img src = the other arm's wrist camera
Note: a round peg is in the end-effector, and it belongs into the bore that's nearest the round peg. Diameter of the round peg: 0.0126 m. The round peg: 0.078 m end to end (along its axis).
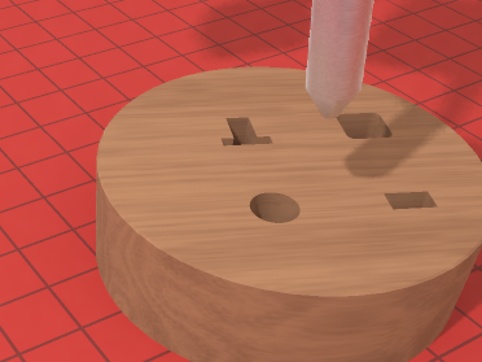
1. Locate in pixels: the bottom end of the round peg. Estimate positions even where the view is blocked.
[330, 114]
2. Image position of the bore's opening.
[274, 207]
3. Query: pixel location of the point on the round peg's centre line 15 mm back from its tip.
[336, 55]
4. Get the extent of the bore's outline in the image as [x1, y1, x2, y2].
[249, 192, 299, 223]
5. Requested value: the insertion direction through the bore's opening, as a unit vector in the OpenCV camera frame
[-0.01, 0.71, 0.70]
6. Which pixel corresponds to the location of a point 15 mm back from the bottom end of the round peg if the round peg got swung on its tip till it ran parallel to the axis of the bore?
[344, 55]
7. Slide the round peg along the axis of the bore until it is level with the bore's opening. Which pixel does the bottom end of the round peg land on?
[308, 204]
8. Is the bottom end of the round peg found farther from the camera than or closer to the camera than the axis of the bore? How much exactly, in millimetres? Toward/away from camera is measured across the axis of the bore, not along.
3.9 mm farther
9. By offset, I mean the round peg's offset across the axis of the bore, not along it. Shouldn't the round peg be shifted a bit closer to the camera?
Yes
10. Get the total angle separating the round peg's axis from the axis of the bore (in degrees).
7
